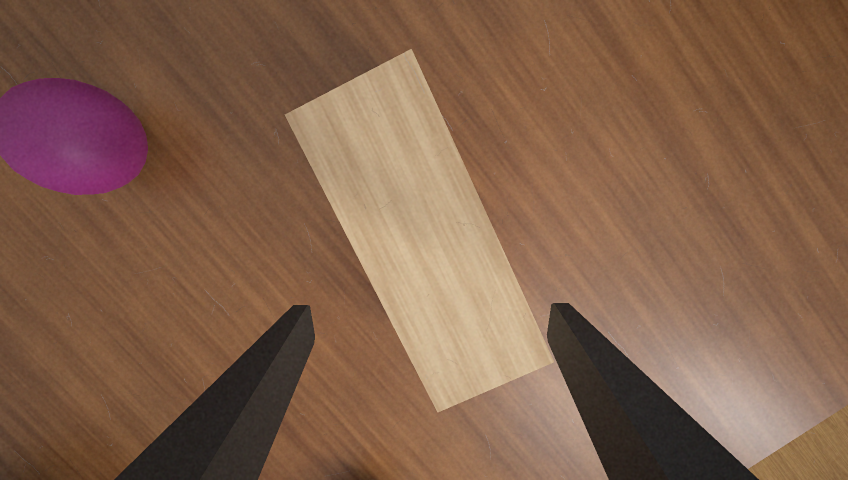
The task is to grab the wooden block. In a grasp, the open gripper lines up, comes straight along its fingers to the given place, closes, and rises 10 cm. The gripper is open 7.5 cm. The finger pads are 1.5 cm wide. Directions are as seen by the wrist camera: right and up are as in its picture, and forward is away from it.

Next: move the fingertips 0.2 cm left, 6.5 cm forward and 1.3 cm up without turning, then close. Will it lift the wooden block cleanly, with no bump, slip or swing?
No.

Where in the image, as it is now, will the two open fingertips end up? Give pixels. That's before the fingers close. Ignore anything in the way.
(349, 265) and (498, 263)

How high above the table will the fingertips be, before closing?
2.0 cm

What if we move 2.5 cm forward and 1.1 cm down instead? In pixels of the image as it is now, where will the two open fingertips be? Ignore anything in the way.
(332, 335) and (526, 334)

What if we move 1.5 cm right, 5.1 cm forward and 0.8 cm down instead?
(379, 313) and (541, 311)

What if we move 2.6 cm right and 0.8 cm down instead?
(393, 346) and (630, 345)
